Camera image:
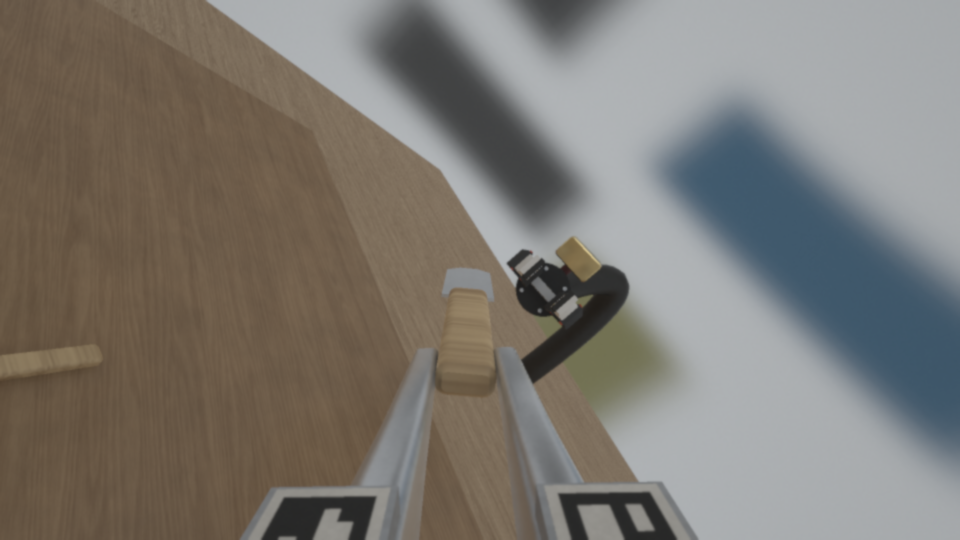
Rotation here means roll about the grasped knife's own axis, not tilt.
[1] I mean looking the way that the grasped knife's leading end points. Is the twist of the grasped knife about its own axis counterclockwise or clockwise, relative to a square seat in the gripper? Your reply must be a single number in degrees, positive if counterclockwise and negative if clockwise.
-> -6

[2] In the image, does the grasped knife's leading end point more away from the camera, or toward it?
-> Away
